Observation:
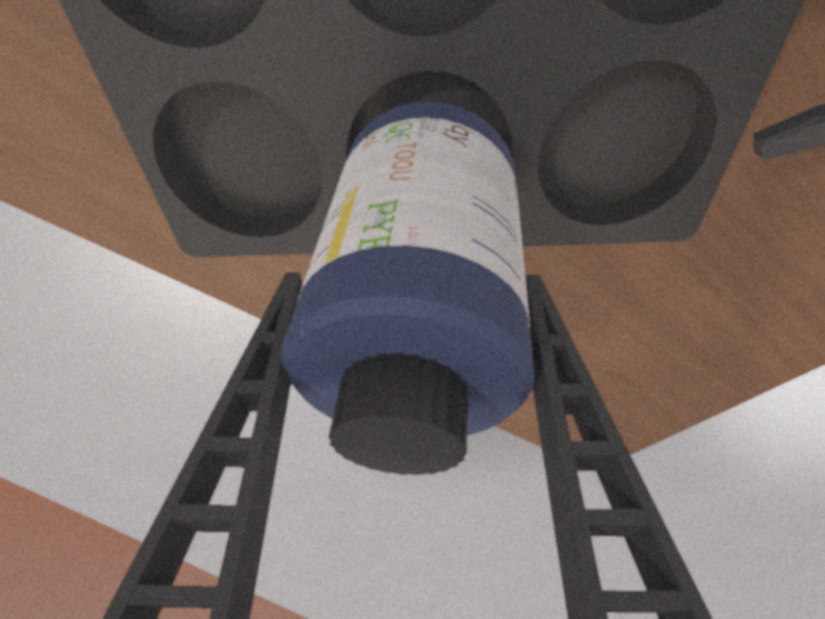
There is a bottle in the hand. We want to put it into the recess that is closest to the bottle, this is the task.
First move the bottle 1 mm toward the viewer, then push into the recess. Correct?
Not yet. Tilt the bottle's tail end 5° to the right and 6° toward the viewer, pivoting on its leading end. Then make that move, and push it straight in.
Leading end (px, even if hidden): (429, 181)
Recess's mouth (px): (428, 161)
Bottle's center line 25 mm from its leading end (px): (423, 237)
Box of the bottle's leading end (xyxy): [354, 106, 507, 240]
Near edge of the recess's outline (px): (424, 71)
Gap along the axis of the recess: 12 mm
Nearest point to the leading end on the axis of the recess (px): (429, 178)
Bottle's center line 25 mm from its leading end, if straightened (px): (431, 229)
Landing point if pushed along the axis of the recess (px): (429, 164)
